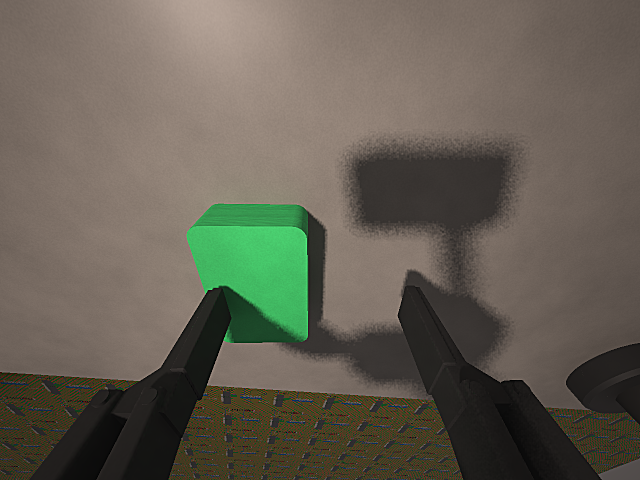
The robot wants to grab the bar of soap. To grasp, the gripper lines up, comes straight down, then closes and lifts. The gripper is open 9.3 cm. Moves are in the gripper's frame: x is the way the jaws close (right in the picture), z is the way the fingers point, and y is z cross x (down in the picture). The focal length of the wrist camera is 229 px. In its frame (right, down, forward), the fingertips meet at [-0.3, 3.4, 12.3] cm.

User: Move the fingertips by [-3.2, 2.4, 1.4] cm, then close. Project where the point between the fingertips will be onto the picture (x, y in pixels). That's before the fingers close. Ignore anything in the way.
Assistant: [265, 313]

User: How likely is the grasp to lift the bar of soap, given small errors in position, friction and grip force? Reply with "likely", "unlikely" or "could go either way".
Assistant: likely

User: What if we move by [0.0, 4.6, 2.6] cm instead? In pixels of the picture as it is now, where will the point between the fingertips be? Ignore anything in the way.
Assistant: [315, 319]

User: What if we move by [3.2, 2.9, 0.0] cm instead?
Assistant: [368, 335]
